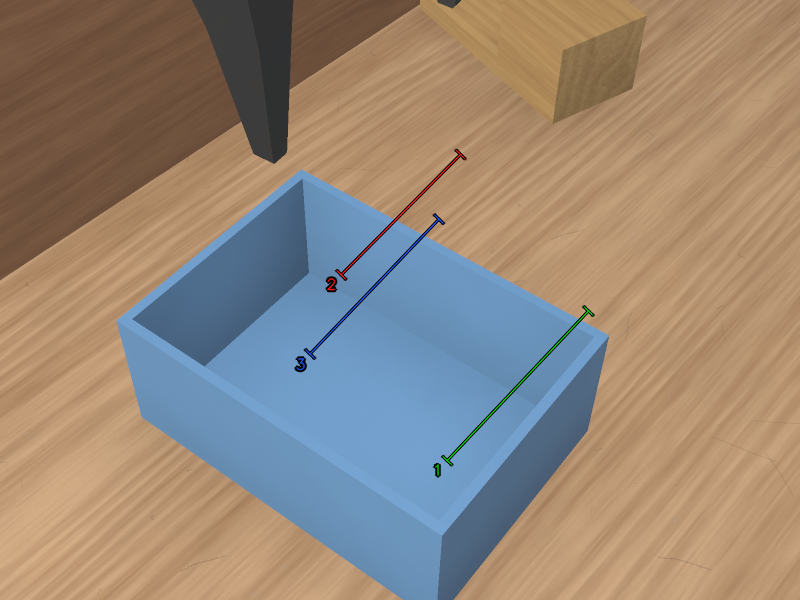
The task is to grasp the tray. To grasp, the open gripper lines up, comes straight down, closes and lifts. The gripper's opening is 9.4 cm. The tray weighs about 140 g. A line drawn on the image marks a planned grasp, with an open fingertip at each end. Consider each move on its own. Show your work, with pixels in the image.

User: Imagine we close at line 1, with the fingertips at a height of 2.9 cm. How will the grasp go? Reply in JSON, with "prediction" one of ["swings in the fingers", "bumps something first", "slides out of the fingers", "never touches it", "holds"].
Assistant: Open fingertips: [447, 460] and [588, 310]
Way in: clear.
The fingers overlap it by 3.1 cm from their tips.
Width at the pads: 0.4 cm
Once gripped, the pads press on it head-on.
Weight: about 140 g
Center of mass: [363, 389], 7.0 cm horizontally from the middle of where it's gripped
The pads can hold that.
Answer: {"prediction": "holds"}

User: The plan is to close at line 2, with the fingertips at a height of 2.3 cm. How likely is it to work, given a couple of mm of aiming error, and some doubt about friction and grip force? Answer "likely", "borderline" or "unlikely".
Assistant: Open fingertips: [341, 274] and [460, 154]
Way in: clear.
The fingers overlap it by 3.7 cm from their tips.
Width at the pads: 0.8 cm
Once gripped, the pads press on it head-on.
Weight: about 140 g
Center of mass: [363, 389], 6.7 cm horizontally from the middle of where it's gripped
The pads can hold that.
Answer: likely
